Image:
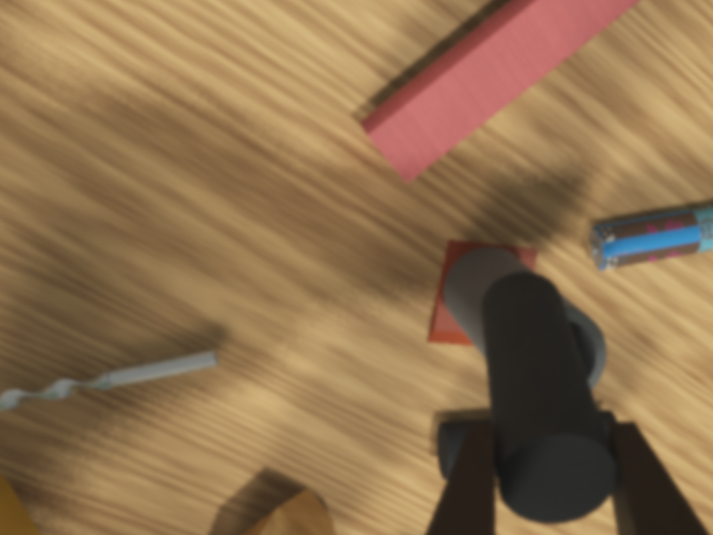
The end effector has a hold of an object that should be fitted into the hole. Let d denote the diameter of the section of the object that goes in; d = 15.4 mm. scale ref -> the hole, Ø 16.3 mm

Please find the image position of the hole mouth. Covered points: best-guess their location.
(555, 360)
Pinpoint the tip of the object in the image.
(521, 307)
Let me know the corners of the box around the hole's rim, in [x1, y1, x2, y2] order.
[514, 320, 596, 400]
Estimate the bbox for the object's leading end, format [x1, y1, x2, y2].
[480, 271, 562, 341]
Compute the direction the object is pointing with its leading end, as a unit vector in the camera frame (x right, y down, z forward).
[-0.04, -0.54, 0.84]
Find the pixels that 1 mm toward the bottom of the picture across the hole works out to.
5.0
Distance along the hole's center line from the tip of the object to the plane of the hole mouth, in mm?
4.2 mm
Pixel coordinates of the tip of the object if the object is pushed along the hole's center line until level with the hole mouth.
(514, 300)
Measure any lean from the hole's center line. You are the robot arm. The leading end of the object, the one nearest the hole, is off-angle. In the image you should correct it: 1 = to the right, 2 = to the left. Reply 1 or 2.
2
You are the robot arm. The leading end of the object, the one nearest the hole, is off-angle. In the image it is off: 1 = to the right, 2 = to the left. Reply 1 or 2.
1
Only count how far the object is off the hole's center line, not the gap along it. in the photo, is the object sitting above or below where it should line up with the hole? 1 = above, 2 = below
1
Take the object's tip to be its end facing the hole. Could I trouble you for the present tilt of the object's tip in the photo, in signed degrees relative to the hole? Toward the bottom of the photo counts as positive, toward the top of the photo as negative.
-14°
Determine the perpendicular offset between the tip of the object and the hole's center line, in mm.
15.1
